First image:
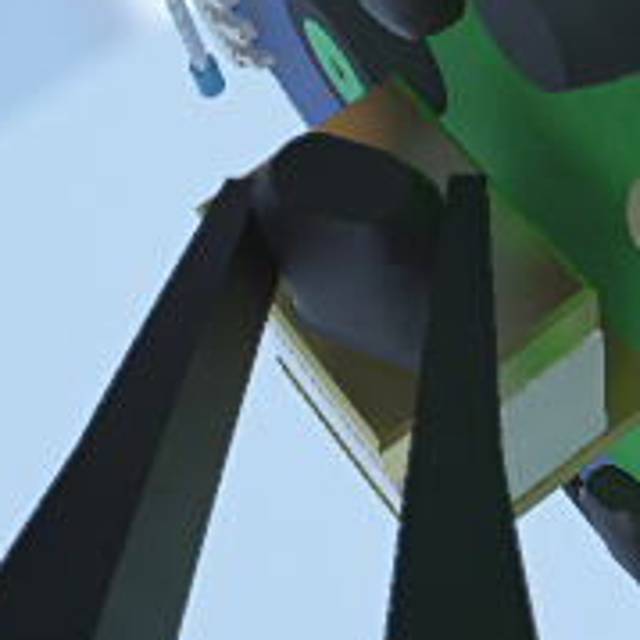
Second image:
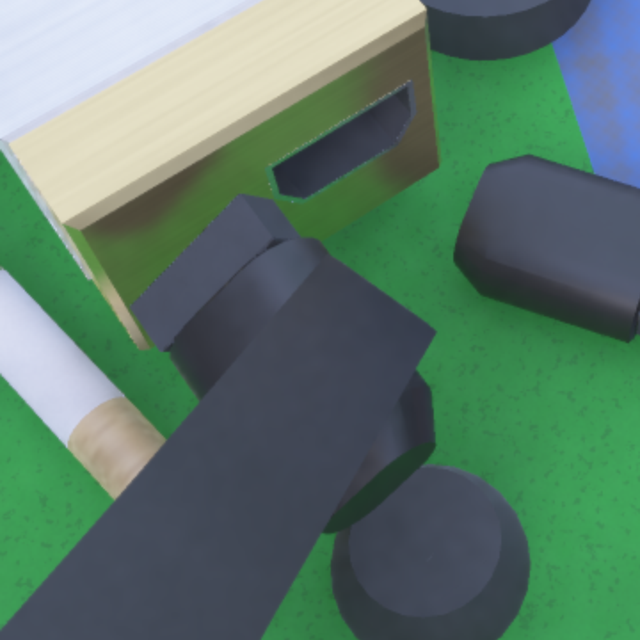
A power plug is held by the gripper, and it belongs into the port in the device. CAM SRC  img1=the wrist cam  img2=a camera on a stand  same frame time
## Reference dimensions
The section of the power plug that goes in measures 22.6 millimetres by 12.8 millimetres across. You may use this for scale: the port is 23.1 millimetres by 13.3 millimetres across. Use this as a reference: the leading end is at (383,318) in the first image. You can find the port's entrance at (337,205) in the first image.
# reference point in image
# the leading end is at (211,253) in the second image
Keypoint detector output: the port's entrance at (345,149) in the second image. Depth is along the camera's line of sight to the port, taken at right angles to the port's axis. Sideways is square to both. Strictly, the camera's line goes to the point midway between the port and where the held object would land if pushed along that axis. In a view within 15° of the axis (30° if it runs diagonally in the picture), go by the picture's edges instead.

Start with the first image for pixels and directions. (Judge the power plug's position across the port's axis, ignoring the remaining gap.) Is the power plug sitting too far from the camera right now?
No
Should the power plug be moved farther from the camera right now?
Yes
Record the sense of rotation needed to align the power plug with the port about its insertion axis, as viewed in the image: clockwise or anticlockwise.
clockwise
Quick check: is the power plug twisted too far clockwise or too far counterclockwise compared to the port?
counterclockwise
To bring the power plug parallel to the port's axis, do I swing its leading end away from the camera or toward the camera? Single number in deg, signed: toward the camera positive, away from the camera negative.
-0.7
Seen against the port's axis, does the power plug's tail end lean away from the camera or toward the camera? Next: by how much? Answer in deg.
0.7° away
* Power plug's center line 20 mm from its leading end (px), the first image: (363,256)
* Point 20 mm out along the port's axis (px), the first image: (312,141)
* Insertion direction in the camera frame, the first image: [0.03, 0.51, 0.86]
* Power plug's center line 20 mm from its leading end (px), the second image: (291,364)
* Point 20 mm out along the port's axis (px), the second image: (422,247)
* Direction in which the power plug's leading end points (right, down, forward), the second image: [-0.60, -0.73, 0.31]
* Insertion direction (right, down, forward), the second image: [-0.60, -0.72, 0.34]
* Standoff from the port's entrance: 6.7 mm
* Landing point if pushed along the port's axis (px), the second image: (186,217)
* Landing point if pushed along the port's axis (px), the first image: (390,336)
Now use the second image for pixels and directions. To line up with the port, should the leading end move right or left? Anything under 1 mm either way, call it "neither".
Right
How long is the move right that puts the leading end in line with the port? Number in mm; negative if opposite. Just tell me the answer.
+23.8
